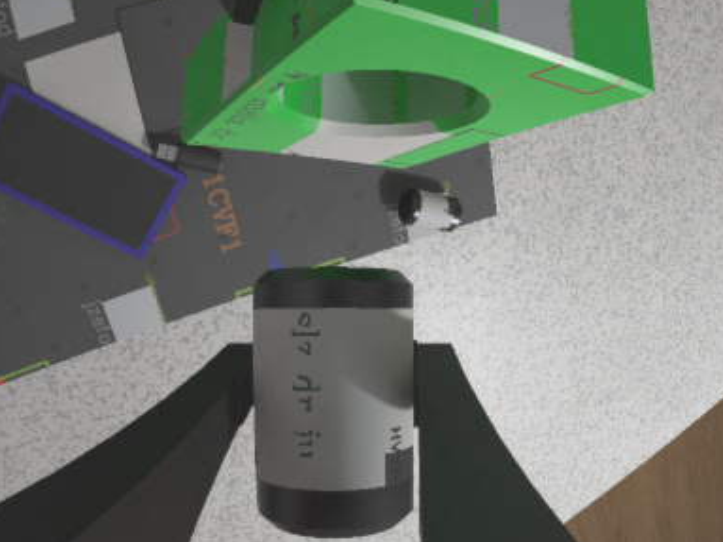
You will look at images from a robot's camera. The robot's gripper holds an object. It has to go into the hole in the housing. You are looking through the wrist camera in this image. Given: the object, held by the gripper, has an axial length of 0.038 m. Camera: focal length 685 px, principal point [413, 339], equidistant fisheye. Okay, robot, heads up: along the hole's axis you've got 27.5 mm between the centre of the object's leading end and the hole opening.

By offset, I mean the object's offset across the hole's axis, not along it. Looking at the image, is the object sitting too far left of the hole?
Yes

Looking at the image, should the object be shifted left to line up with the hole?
No
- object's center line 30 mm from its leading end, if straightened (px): [334, 471]
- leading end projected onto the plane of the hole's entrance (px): [335, 94]
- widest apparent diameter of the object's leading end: 133 px
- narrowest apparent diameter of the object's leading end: 9 px
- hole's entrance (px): [378, 108]
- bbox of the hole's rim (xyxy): [278, 74, 478, 134]
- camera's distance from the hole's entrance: 11.5 cm
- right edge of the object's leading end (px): [399, 271]
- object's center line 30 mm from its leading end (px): [334, 471]

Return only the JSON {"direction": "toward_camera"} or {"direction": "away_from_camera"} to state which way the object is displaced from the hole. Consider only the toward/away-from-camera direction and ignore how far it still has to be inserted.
{"direction": "toward_camera"}
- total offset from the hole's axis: 9.9 mm
